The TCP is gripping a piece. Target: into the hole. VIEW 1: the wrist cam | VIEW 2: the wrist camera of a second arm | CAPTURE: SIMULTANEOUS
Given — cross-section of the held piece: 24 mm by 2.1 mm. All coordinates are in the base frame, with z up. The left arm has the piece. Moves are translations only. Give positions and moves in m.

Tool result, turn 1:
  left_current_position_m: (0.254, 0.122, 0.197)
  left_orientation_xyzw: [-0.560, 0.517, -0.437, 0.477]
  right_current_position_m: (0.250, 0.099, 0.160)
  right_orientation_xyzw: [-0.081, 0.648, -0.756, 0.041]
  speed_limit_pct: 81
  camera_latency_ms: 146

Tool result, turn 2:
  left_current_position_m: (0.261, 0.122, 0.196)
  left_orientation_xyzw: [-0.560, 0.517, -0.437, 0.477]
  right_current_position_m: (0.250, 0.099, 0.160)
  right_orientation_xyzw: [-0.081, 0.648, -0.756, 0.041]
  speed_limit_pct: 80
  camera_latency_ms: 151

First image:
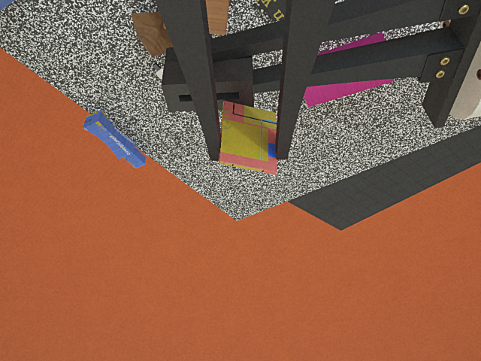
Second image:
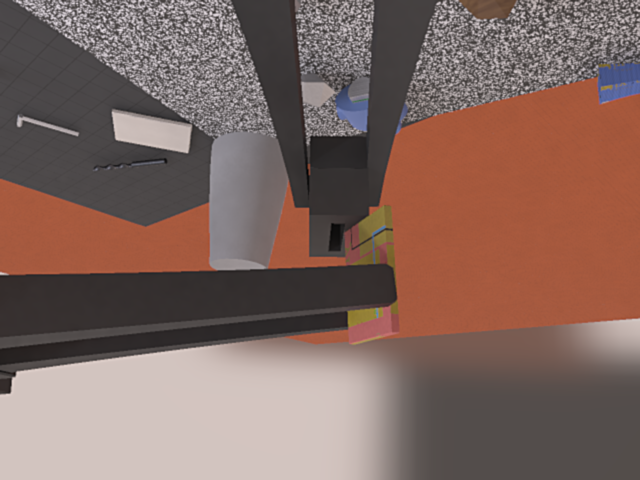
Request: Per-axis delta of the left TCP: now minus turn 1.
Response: (0.007, 0.000, -0.001)
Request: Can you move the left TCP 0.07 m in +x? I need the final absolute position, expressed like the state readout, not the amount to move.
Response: (0.331, 0.122, 0.196)
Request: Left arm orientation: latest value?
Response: [-0.560, 0.517, -0.437, 0.477]
